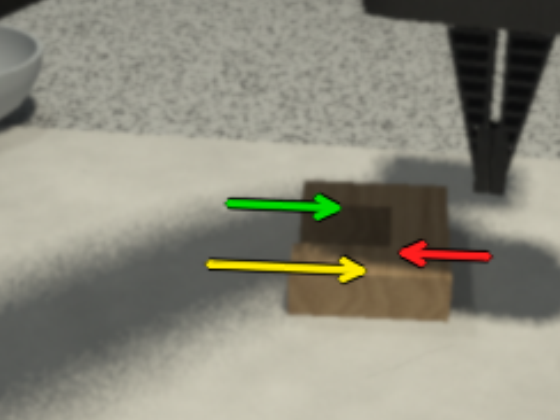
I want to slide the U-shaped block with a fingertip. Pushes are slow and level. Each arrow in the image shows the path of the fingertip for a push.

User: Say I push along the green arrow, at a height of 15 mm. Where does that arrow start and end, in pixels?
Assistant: From (229, 203) to (336, 207)

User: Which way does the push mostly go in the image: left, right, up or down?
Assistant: right

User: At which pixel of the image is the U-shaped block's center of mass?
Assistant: (382, 247)

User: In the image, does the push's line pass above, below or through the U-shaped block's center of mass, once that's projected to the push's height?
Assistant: Above it

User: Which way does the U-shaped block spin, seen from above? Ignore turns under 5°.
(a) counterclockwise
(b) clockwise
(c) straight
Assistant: b
